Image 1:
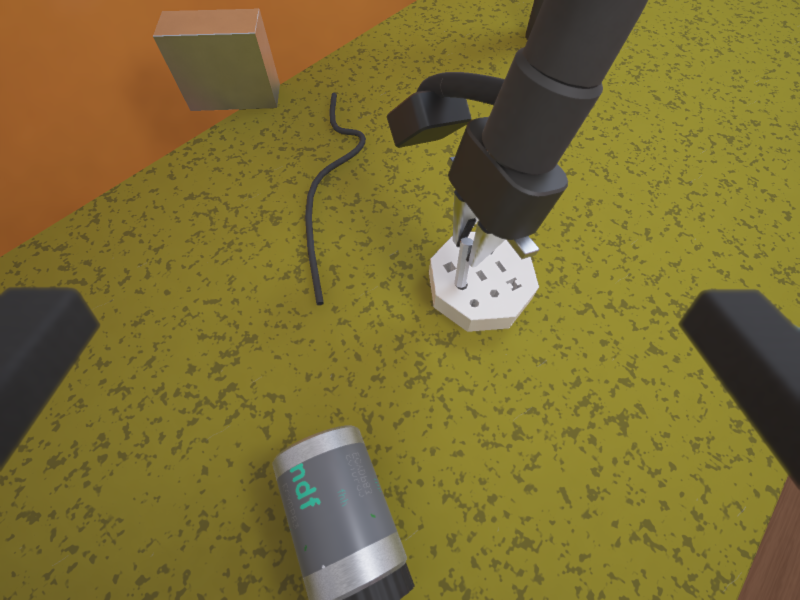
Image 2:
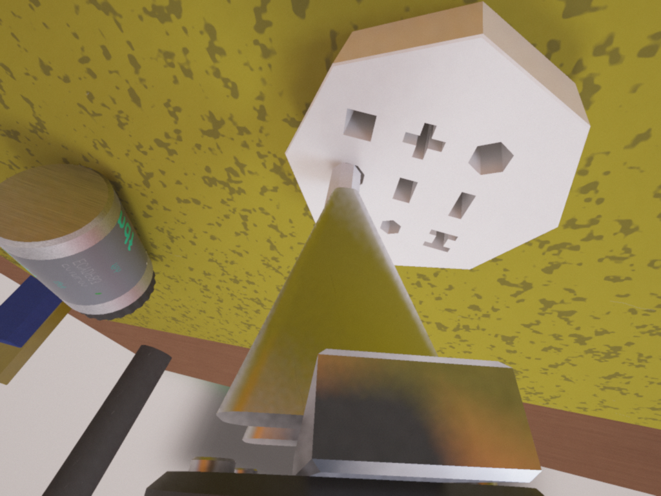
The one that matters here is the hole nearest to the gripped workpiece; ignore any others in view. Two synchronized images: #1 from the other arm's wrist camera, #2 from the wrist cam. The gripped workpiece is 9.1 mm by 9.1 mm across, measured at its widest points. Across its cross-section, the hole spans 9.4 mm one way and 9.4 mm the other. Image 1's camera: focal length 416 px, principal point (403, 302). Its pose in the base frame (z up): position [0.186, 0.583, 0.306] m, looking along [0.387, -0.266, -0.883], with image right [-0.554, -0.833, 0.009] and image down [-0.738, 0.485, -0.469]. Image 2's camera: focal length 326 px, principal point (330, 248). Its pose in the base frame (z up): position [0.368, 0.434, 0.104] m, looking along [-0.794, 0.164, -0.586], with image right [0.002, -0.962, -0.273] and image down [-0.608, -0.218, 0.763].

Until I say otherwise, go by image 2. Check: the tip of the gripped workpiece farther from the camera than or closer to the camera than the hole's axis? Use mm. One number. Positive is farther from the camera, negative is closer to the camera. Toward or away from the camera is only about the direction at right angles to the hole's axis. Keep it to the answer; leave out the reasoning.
-0.6

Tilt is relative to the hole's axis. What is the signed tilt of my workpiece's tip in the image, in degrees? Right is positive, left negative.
-6.1°

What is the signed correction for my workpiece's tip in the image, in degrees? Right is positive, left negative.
6.1°

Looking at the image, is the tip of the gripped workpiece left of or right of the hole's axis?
left

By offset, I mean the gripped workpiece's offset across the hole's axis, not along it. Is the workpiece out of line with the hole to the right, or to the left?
left

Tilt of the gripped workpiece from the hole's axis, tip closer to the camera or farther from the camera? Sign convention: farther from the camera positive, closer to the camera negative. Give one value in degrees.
14.8

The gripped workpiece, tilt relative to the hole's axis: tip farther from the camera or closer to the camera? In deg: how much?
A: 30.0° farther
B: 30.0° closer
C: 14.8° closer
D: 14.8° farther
D
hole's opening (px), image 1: (461, 284)
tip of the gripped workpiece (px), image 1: (460, 283)
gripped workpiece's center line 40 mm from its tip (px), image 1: (466, 243)
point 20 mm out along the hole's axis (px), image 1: (465, 271)
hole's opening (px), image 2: (349, 175)
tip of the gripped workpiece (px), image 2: (345, 175)
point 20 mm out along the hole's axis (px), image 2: (333, 219)
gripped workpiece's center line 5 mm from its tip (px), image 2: (344, 183)
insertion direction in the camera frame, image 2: [0.27, -0.76, 0.59]
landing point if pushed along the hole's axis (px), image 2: (346, 173)
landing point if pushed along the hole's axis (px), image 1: (460, 284)
